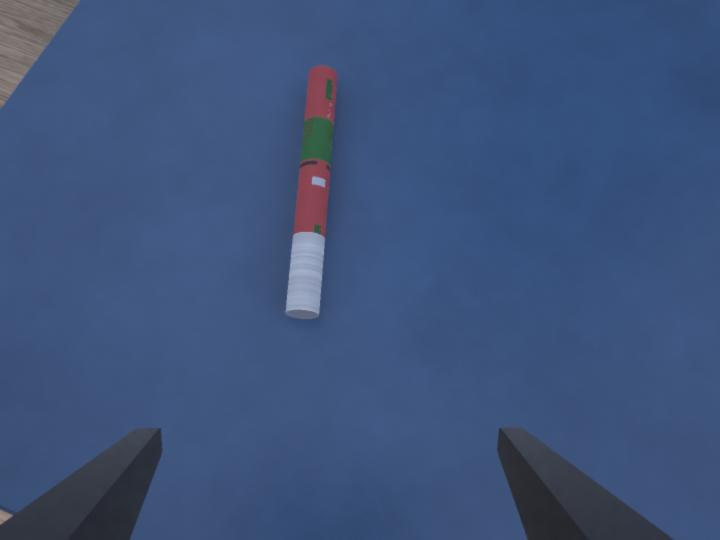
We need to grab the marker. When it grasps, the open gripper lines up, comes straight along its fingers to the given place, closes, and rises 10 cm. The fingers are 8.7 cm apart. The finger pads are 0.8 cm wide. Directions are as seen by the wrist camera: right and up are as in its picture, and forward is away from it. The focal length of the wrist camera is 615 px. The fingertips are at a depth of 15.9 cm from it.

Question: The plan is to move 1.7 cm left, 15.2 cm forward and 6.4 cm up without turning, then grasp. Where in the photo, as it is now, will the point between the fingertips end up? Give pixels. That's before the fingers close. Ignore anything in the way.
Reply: (312, 230)

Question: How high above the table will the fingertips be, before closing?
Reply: 0.9 cm

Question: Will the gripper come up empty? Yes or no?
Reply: No

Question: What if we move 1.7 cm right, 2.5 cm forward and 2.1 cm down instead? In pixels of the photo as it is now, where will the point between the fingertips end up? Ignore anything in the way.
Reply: (392, 485)

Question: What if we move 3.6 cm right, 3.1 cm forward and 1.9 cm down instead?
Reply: (454, 473)

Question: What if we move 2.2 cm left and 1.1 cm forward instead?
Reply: (253, 428)

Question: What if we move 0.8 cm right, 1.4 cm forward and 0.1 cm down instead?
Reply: (361, 428)

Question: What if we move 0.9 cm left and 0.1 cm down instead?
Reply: (296, 442)

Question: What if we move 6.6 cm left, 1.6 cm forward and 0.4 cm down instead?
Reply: (104, 437)

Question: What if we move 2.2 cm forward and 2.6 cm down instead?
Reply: (333, 507)
